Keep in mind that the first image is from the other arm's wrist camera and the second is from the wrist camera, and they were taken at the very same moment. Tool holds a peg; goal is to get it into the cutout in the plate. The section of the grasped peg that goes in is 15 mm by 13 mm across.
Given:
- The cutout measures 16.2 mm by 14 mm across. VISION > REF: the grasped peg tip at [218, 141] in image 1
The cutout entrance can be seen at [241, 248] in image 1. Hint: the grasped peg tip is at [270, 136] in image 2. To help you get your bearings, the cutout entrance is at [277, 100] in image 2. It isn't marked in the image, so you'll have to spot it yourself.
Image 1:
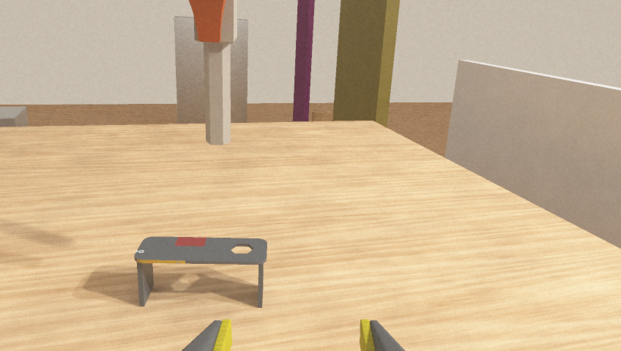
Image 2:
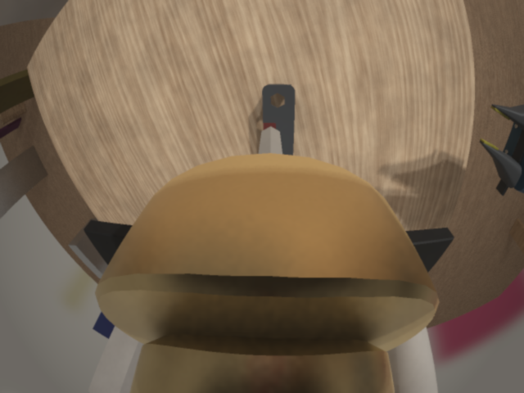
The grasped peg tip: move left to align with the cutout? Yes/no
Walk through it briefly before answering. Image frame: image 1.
Tip at [218, 141], cutout at [241, 248]
Gap along the axis ≈ 71.8 mm
Pushed straight in, it lands at [218, 247]
Its miss has a component of 22.7 px left
Scale that way ≈ 1.55 px/mm
Offset = 22.7 / 1.55 = 14.6 mm
Answer: no

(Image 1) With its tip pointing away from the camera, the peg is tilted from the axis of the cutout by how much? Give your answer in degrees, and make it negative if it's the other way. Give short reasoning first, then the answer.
If it were straight, the peg would be seen about 75° from end-on
It's seen about 70° from end-on
Its back end leans 75 - 70 = 5° towards the camera, so its tip points away from the camera
Answer: 5

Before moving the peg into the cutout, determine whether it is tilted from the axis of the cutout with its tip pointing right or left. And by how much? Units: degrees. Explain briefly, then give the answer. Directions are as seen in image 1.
Tip at [218, 141]
50 mm back along its center line: [217, 58]
If it were straight, that would be at [217, 57]
The difference has a component of 0.6 px left
At about 1.77 px/mm, that's 0.6 / 1.77 = 0.3 mm
Its back end leans asin(0.3 / 50) = 0° that way
Answer: 0°
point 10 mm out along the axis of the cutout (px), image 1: [241, 234]
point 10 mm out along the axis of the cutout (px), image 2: [276, 102]
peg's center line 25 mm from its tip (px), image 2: [270, 149]
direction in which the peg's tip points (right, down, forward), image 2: [0.05, -0.57, 0.82]
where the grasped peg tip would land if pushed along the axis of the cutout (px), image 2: [277, 114]
